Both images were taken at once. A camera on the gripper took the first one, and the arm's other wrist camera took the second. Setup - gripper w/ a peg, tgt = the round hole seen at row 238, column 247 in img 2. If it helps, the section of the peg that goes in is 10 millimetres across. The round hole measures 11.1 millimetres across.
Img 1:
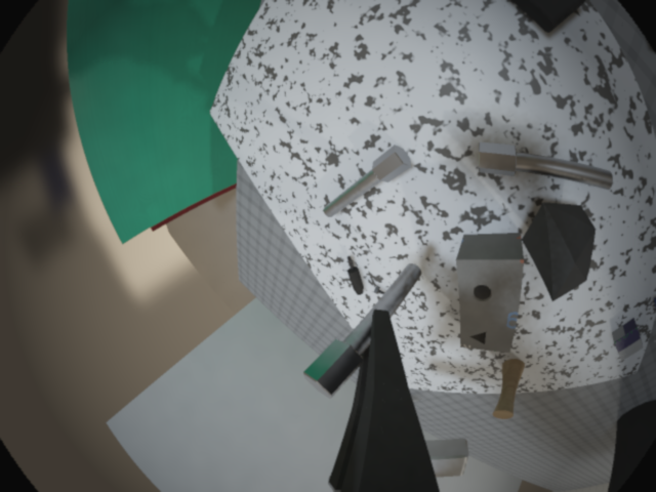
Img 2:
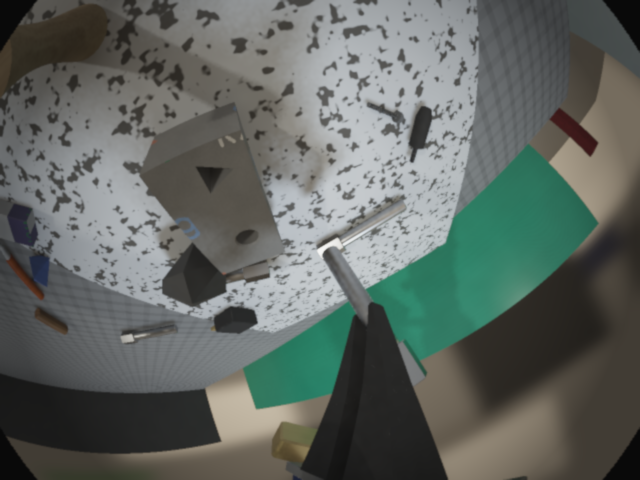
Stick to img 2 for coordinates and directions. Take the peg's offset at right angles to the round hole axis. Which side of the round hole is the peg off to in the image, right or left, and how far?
Right, 36.7 mm
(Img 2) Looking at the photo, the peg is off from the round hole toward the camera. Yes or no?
No
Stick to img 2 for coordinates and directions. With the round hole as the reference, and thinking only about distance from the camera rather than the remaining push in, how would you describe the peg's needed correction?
Closer to the camera
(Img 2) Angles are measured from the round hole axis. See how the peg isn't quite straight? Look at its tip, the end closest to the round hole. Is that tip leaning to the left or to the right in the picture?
Left
